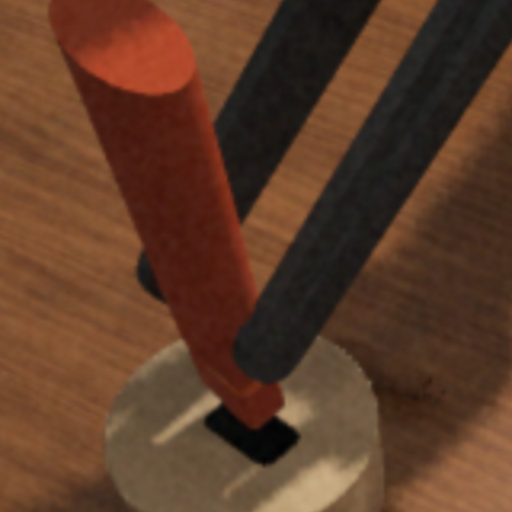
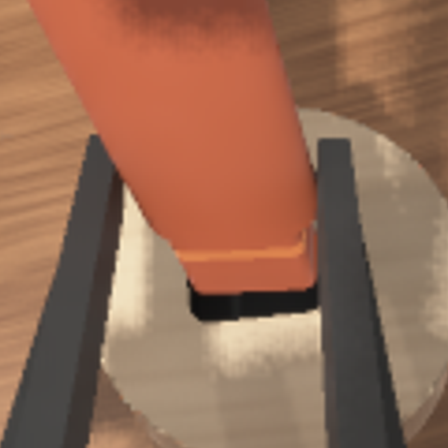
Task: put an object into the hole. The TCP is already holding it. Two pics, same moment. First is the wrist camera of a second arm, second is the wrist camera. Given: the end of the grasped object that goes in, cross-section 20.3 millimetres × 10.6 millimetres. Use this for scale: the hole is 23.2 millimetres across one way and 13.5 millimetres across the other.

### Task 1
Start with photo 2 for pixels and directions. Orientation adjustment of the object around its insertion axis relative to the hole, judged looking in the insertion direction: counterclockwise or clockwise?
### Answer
counterclockwise
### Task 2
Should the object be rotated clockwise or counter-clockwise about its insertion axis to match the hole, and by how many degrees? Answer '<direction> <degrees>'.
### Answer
counter-clockwise 7
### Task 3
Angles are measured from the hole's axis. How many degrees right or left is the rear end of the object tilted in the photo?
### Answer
5° left.
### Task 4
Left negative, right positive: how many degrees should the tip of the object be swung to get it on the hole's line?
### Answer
-5°
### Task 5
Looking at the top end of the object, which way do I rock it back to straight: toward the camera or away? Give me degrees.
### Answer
Toward the camera, 6°
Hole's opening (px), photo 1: [251, 428]
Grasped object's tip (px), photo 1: [243, 392]
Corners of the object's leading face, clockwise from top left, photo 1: [199, 378], [233, 353], [287, 405], [252, 431]
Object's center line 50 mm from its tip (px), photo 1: [190, 238]
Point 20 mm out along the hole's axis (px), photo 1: [235, 371]
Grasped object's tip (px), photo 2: [255, 262]
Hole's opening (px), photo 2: [255, 280]
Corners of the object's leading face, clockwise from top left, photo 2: [198, 237], [314, 232], [314, 289], [195, 293]
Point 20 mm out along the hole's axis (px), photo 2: [247, 241]
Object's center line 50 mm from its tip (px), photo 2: [191, 108]
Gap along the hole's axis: 12 mm
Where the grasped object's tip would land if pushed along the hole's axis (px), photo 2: [259, 285]
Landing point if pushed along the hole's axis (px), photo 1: [252, 425]
